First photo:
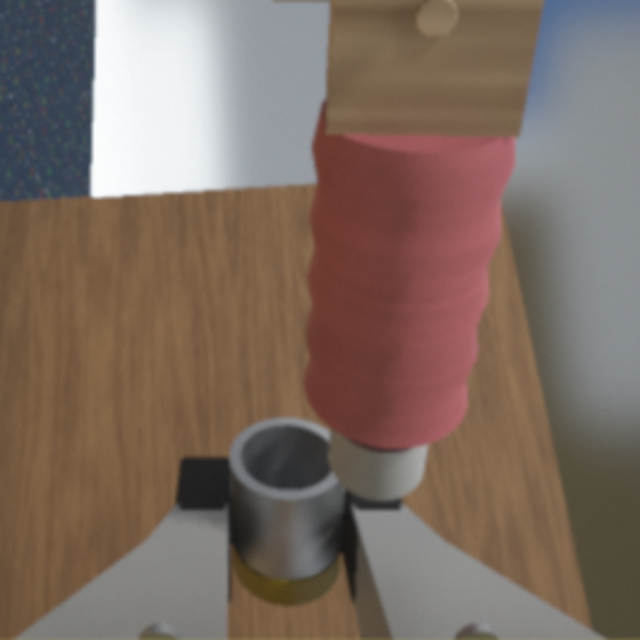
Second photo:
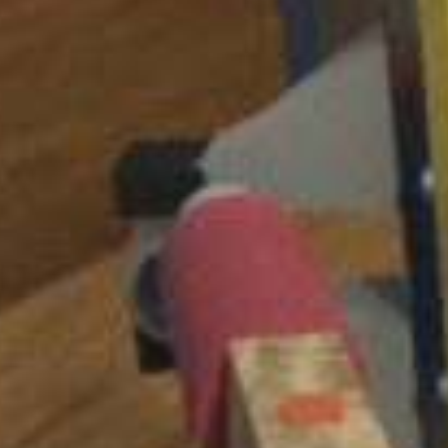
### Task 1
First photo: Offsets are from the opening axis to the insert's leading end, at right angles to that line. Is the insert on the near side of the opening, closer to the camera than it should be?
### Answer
Yes
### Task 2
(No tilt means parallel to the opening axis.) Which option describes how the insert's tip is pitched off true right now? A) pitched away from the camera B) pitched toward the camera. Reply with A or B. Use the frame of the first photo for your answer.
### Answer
A
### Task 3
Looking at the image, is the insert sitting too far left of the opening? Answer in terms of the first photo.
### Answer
No
